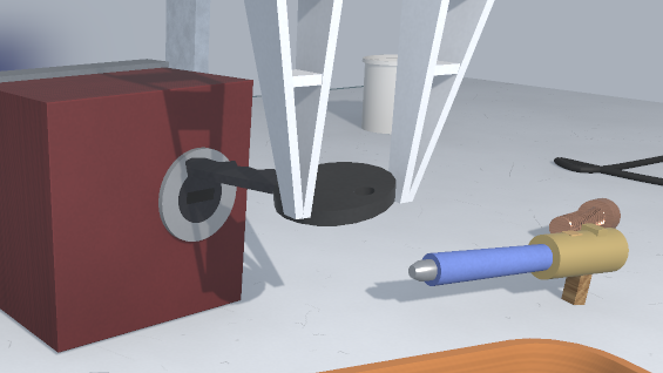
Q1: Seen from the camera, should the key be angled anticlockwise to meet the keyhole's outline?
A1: No
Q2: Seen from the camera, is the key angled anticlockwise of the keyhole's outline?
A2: Yes
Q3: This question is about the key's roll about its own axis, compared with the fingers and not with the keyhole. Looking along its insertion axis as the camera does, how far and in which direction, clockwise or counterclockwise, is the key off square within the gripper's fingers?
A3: It's 12.7° counterclockwise off square in the fingers.
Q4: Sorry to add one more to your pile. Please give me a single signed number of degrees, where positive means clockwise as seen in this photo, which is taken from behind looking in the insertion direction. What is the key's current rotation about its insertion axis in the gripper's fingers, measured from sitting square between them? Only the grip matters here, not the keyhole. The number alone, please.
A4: -12.7
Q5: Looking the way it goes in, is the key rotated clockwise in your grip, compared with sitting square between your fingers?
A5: No
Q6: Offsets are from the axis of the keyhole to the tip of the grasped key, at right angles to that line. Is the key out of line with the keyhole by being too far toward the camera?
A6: Yes
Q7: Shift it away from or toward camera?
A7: Away
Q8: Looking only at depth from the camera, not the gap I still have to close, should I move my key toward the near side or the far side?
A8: Toward the far side.
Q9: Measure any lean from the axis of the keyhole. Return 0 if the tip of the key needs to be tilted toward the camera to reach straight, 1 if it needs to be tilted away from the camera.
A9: 1
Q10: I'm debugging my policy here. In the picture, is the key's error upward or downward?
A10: Upward
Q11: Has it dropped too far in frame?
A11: No
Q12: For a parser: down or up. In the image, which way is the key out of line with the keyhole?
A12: up
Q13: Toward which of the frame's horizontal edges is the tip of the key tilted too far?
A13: Toward the bottom edge
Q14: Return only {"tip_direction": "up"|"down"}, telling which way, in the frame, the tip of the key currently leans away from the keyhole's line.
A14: {"tip_direction": "down"}
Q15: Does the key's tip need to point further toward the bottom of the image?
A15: No
